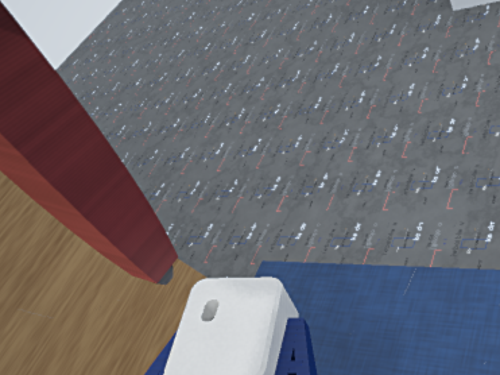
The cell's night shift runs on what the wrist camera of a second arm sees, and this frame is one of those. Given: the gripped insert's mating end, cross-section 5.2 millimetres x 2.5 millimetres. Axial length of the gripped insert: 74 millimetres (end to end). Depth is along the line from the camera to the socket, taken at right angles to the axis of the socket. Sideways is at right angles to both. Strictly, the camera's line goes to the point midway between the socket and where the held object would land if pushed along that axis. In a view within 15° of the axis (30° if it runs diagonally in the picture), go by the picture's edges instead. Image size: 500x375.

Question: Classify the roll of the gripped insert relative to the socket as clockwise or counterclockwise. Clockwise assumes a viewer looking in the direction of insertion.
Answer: clockwise

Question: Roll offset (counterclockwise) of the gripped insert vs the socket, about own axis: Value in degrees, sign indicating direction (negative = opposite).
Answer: -18

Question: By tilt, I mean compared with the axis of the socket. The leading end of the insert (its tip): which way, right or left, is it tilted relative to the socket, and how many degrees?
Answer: Left, 2°

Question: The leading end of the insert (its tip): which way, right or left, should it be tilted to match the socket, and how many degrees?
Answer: Right, 2°

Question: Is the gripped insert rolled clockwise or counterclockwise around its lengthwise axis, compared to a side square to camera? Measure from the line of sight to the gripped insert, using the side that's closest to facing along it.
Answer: counterclockwise

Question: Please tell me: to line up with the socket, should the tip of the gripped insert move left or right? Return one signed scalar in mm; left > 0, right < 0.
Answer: -1.9
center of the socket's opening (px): [210, 310]
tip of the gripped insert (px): [167, 279]
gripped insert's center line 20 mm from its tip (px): [110, 216]
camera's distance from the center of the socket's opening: 11.6 cm
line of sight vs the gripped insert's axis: 42 degrees

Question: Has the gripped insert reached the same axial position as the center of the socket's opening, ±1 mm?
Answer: no
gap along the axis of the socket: 13.9 mm
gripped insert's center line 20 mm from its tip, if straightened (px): [105, 216]
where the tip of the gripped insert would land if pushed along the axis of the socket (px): [198, 311]
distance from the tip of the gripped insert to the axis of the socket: 2.6 mm
